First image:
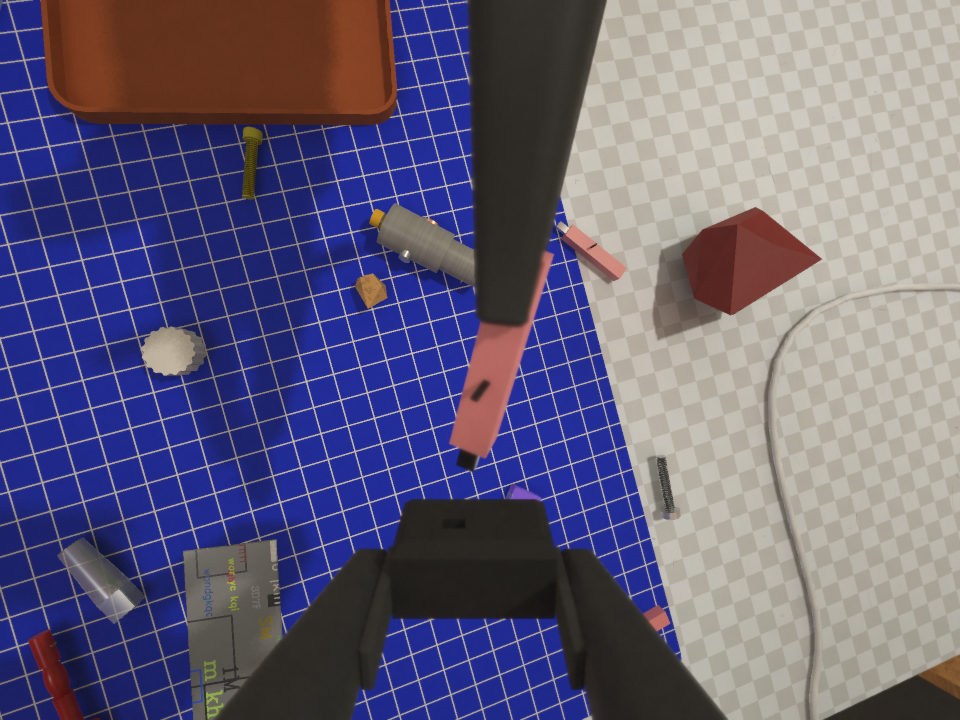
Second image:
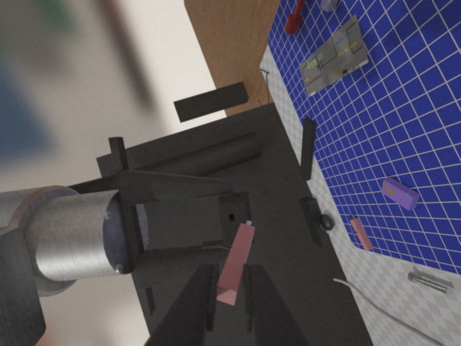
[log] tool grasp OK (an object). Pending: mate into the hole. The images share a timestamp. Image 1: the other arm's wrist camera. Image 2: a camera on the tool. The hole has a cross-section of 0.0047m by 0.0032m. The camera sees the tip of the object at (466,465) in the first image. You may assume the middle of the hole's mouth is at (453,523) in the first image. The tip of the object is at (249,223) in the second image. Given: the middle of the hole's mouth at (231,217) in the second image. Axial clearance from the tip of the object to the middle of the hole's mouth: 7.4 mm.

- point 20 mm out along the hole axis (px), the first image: (452,431)
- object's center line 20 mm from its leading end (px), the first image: (488,389)
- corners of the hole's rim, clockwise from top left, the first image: (442,518), (465,518), (465,528), (441,528)
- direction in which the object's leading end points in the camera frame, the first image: [-0.23, 0.87, 0.44]
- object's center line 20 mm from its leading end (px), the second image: (241,246)
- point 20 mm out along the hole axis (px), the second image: (228,230)
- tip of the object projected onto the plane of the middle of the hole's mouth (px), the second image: (249,219)
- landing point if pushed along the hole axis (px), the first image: (466,495)

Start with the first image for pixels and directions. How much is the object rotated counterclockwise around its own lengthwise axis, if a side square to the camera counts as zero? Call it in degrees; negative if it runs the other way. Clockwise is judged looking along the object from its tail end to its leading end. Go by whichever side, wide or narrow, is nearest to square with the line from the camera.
-9.7

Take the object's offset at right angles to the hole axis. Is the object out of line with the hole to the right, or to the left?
right

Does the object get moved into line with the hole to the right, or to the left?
left

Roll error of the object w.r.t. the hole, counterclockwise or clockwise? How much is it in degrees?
clockwise, 17.3°

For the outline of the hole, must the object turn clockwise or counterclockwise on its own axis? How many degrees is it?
counterclockwise, 17.3°

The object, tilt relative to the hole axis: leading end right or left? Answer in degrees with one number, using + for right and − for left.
-12.8

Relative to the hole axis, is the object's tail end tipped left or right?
right

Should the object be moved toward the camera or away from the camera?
toward the camera

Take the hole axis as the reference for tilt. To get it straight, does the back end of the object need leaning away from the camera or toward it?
Away from the camera

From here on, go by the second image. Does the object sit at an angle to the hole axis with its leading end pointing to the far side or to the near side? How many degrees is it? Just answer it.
near side, 16.3°
